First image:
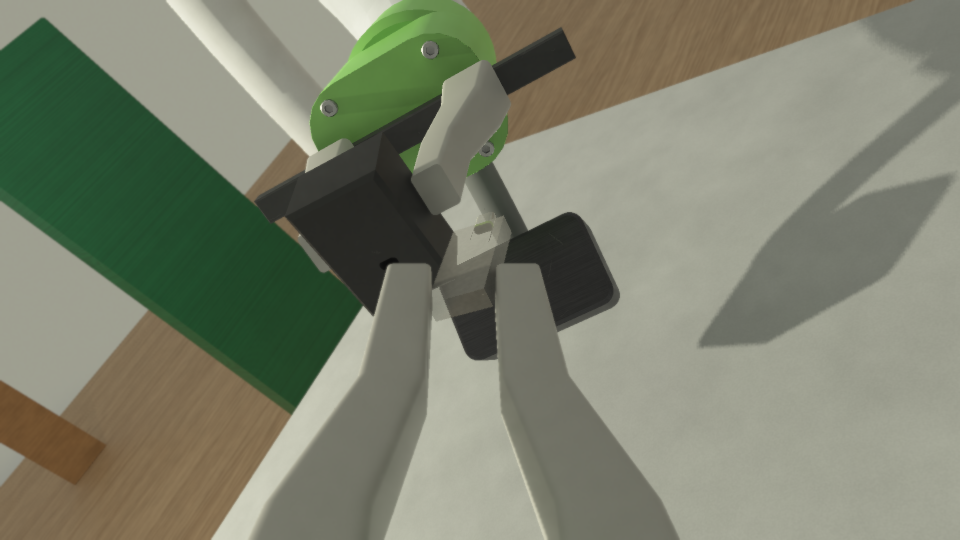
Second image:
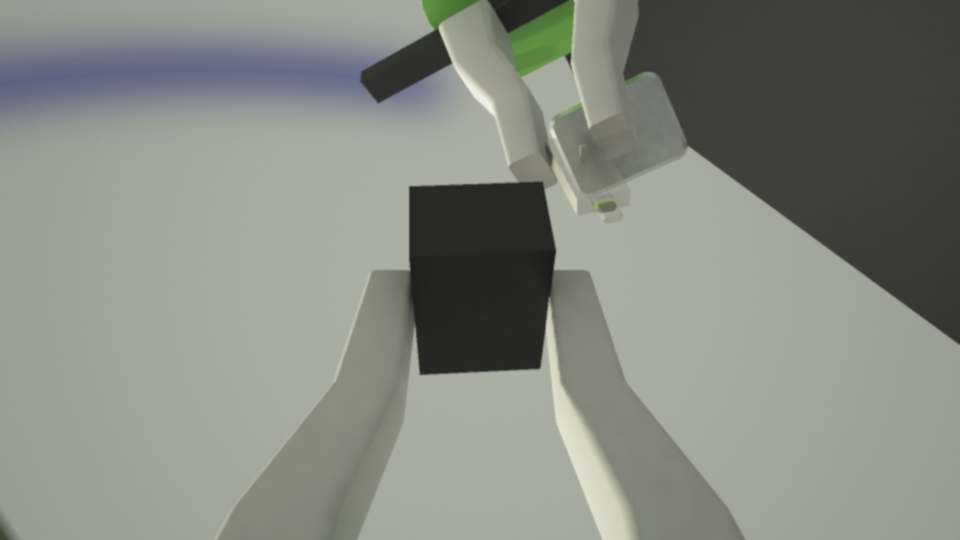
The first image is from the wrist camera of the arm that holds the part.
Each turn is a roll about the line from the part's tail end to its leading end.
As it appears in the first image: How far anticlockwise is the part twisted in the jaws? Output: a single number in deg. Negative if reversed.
+25

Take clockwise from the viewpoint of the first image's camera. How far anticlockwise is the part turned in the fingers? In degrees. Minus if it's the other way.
+25

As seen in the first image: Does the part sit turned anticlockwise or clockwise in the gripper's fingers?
anticlockwise
